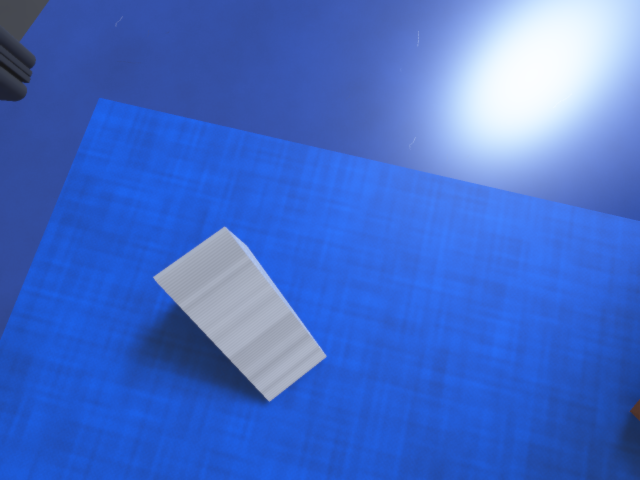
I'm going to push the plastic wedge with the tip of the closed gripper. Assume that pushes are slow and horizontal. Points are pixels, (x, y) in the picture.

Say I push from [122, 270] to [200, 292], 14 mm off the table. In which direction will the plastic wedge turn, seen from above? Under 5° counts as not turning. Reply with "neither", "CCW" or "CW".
neither
